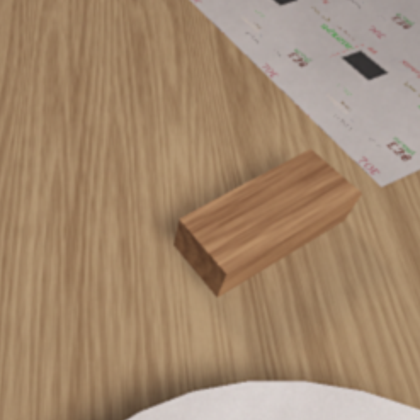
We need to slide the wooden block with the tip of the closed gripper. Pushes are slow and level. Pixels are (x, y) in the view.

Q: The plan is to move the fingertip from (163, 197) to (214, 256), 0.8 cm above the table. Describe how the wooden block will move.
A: It slides, and turns counterclockwise by about 25° (seen from above).
